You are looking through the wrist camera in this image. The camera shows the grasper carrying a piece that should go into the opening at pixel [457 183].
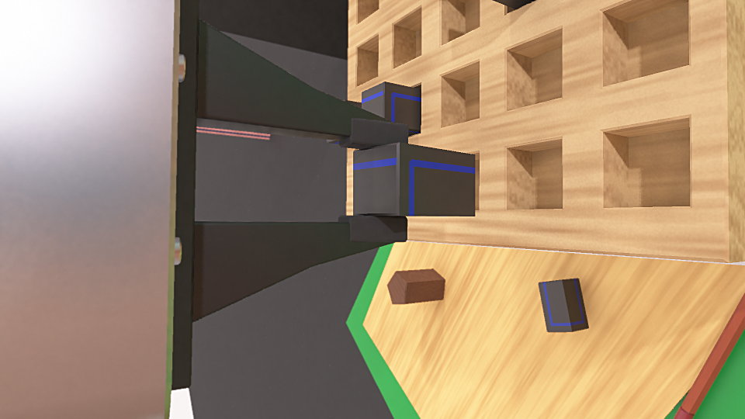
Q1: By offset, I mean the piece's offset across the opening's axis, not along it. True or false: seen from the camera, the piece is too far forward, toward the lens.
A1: True
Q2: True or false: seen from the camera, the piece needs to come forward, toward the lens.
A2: False
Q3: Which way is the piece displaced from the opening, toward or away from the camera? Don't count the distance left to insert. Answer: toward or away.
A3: toward
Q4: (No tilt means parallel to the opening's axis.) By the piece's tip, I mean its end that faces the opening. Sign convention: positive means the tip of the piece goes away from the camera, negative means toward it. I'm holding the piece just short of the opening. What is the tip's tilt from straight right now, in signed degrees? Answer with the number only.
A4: 9
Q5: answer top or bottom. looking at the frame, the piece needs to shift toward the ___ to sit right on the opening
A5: top
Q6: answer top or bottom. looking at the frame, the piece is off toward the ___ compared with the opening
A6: bottom
